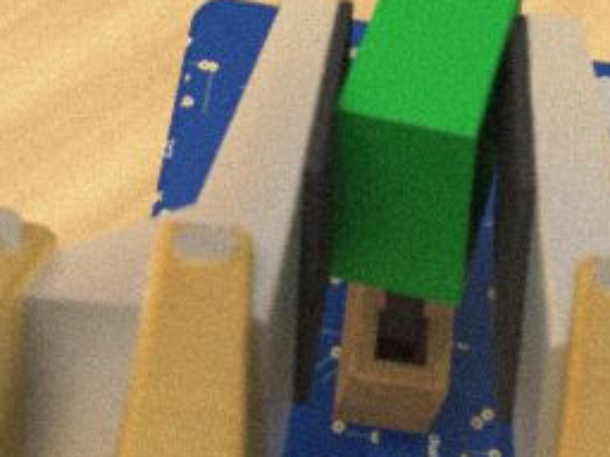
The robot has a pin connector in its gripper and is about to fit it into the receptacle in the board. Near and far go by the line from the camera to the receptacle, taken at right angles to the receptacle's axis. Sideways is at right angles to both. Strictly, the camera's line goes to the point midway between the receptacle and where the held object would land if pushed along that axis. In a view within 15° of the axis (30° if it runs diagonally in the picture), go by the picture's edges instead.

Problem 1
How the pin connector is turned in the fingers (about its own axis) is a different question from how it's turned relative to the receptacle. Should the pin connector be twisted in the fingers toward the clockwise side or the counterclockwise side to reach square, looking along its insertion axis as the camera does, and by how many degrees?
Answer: the counterclockwise side, 10 degrees
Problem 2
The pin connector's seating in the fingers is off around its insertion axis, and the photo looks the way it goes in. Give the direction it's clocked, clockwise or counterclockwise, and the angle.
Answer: clockwise, 10°
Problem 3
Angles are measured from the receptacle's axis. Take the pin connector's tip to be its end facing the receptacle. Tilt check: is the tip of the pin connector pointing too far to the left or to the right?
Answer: right
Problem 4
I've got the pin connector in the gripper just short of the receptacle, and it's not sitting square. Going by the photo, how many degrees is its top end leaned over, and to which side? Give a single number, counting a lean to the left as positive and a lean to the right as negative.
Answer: 12°
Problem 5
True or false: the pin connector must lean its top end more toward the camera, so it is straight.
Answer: True
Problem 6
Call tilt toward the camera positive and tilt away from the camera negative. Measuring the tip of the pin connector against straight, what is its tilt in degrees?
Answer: +13°
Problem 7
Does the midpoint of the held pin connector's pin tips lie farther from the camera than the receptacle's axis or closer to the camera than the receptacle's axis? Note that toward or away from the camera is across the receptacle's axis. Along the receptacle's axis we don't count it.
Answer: Closer
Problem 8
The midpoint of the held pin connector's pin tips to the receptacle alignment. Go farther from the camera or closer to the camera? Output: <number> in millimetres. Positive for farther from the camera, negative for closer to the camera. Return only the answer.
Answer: 2.5
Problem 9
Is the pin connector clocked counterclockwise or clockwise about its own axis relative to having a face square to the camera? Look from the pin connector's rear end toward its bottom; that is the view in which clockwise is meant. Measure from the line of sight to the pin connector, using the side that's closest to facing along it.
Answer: Clockwise
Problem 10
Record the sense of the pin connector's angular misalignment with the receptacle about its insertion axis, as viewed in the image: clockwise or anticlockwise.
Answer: clockwise
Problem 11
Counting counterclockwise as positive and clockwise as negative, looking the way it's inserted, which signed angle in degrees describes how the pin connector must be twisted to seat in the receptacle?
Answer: 11°
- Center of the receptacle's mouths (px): (408, 283)
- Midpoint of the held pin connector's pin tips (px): (416, 282)
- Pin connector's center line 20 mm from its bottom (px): (426, 150)
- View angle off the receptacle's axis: 26°
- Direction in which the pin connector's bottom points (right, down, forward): [-0.04, 0.82, 0.57]
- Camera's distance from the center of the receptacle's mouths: 18.6 cm
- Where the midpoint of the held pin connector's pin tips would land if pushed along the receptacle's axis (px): (406, 306)
